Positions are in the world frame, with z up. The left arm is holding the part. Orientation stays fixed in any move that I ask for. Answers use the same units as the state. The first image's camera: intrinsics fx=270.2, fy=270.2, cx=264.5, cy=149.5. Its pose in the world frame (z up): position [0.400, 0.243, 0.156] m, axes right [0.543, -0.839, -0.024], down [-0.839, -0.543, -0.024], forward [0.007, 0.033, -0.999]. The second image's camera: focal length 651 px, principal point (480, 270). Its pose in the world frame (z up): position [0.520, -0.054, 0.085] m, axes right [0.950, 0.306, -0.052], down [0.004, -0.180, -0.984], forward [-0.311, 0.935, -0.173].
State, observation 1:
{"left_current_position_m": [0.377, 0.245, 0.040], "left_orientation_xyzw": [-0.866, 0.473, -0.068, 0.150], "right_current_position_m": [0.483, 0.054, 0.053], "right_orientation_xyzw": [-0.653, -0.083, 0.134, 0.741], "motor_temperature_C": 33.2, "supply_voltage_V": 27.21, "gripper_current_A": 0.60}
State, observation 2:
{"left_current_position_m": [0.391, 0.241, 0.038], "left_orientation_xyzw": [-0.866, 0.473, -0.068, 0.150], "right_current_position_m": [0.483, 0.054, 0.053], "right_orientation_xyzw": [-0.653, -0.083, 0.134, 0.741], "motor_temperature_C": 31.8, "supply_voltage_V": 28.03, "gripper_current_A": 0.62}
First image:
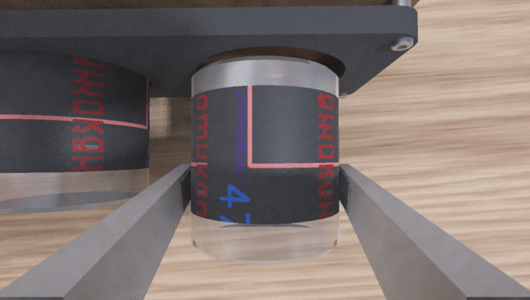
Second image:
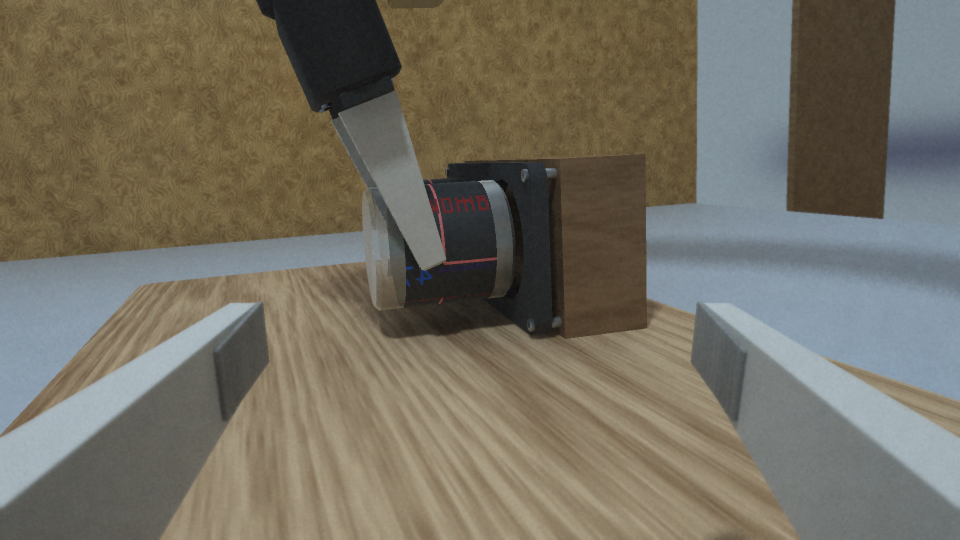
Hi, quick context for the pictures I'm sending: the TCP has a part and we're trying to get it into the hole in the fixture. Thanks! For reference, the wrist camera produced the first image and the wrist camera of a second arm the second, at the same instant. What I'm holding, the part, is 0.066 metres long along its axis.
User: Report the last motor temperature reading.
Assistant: 31.8 C
